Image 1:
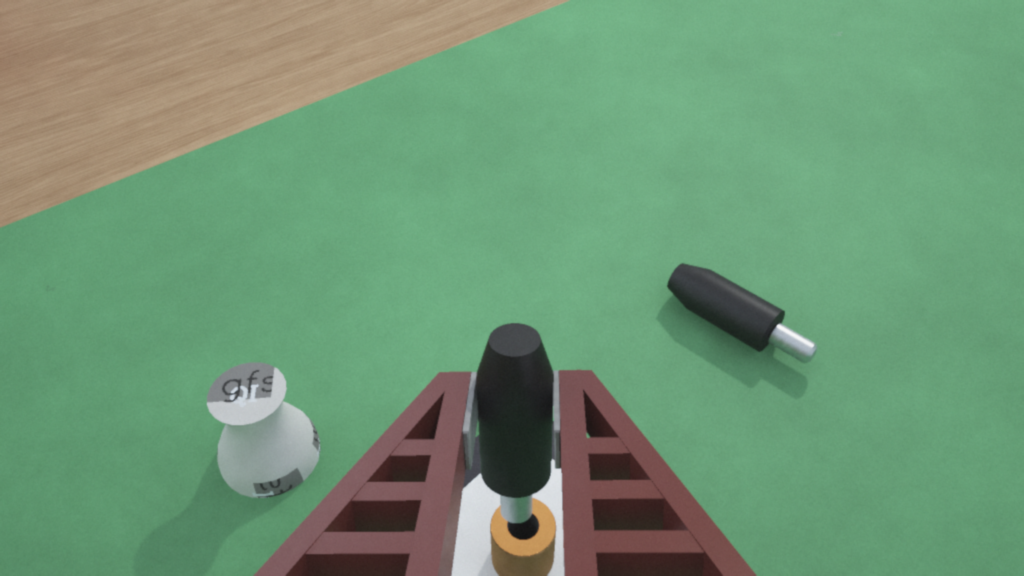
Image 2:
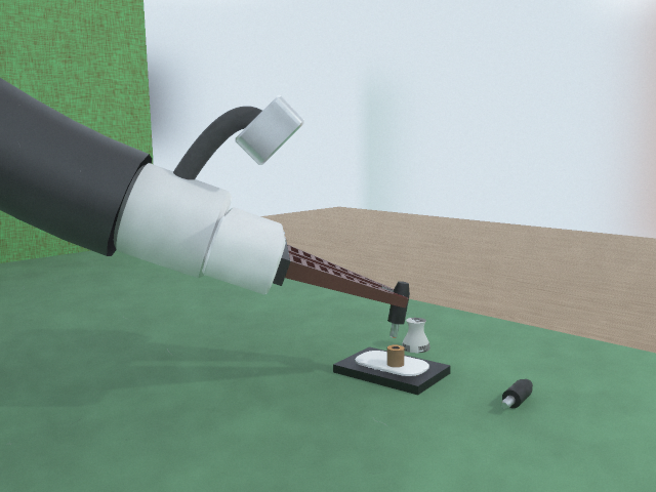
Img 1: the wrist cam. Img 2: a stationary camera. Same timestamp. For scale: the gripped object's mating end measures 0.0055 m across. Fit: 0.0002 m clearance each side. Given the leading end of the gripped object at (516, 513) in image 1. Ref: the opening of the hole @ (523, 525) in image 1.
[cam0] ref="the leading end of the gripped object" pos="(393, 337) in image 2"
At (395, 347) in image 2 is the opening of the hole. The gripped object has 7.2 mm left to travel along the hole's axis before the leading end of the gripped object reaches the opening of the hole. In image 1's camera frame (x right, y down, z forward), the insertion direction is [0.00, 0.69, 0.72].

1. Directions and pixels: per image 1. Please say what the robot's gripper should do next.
Tilt the gripped object's tail end 10 degrees towards the camera, pivoting on its leading end. Move the gripped object 1.2 mm right and 1.6 mm away from the camera. Then slide it straight in.
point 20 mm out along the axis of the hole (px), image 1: (524, 465)
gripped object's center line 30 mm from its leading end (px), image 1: (515, 384)
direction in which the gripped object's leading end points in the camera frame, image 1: [0.01, 0.81, 0.59]
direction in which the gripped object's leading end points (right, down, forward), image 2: [-0.16, 0.98, 0.15]
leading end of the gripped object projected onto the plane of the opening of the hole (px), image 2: (393, 347)
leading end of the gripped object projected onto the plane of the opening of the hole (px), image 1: (516, 533)
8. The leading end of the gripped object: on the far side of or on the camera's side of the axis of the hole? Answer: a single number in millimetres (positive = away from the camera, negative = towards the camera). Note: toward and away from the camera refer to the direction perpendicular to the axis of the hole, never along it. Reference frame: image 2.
+0.9
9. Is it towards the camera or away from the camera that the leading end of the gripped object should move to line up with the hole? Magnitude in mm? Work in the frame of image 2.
towards, 0.9 mm
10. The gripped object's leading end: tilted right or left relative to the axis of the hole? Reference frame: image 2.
left
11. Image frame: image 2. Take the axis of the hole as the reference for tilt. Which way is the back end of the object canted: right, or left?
It's canted right.
